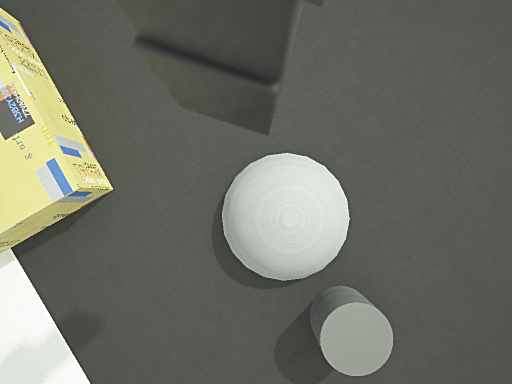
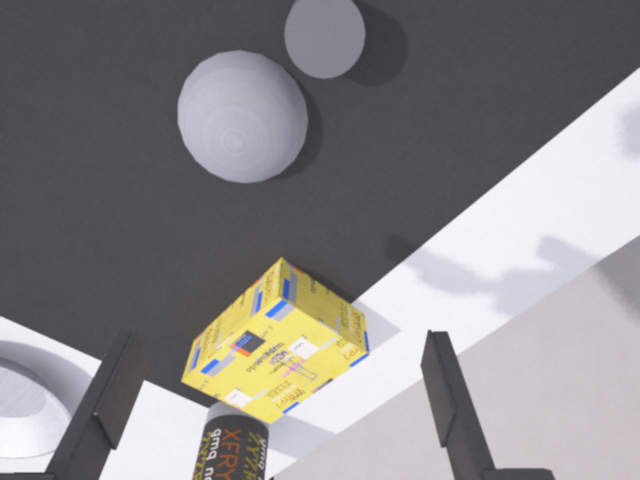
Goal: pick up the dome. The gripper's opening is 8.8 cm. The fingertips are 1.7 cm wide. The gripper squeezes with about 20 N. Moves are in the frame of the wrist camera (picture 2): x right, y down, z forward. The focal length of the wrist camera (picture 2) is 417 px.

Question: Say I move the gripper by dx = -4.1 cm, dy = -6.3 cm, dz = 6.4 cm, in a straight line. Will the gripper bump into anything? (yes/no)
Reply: no
